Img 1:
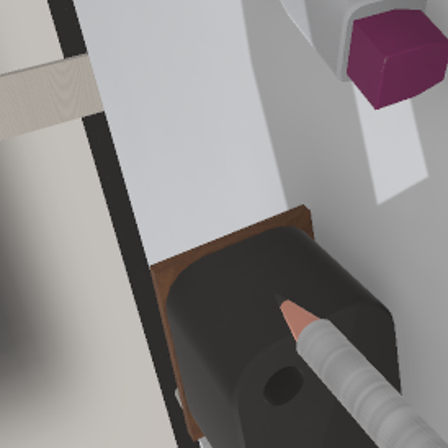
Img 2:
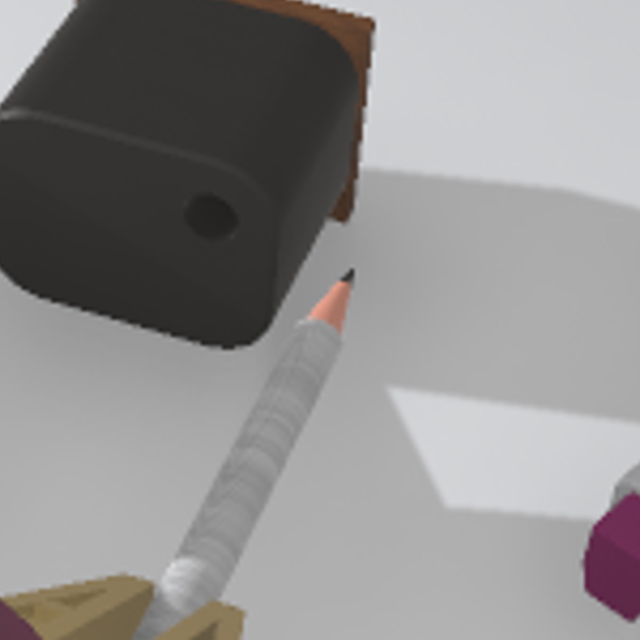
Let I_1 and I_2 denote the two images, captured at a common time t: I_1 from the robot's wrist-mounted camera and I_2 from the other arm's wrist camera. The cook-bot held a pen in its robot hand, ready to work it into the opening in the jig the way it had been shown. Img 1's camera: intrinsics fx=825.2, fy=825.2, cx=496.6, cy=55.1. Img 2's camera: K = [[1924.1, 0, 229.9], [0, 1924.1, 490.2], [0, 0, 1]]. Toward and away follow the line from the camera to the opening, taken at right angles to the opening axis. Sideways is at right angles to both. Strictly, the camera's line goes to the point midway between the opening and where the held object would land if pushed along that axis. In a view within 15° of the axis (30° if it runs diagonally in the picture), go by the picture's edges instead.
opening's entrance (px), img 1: (283,386)
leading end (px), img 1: (276,295)
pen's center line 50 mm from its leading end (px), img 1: (402,433)
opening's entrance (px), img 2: (210,217)
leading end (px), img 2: (352,270)
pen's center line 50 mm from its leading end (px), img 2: (249,474)
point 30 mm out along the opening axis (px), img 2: (143,329)
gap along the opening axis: 2 mm
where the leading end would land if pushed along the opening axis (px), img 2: (355,263)
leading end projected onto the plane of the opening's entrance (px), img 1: (273,291)

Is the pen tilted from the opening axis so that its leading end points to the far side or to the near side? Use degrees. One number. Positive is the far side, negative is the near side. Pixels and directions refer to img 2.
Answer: 0

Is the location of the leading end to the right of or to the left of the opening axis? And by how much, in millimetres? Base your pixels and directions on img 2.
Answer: right, 25 mm

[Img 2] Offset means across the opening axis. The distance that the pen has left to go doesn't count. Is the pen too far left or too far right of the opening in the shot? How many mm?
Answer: Right, 25 mm
